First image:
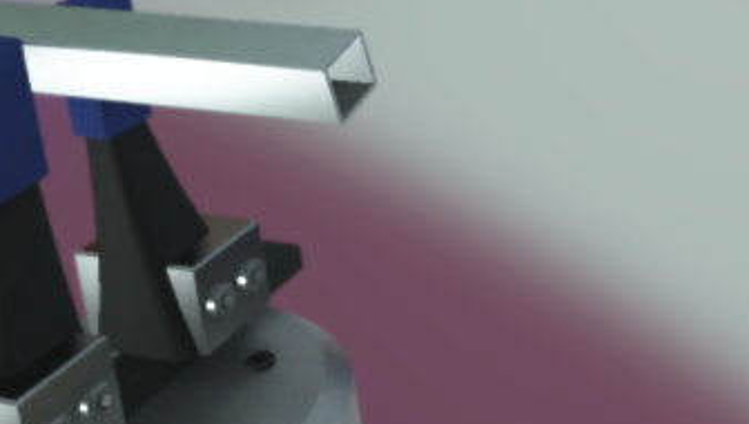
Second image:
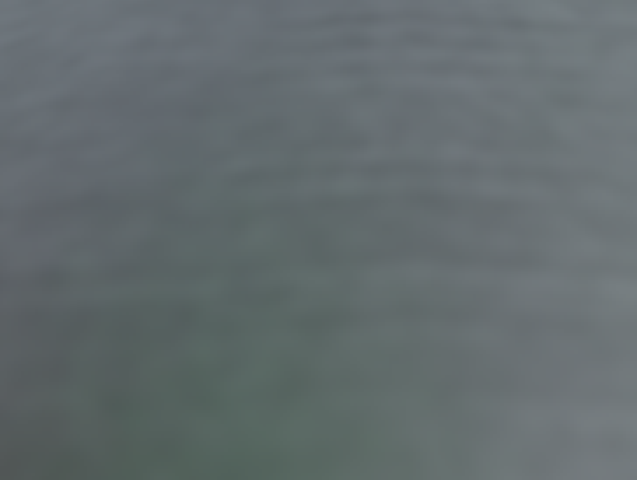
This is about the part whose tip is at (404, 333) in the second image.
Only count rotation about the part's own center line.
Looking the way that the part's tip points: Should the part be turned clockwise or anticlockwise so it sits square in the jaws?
Anticlockwise
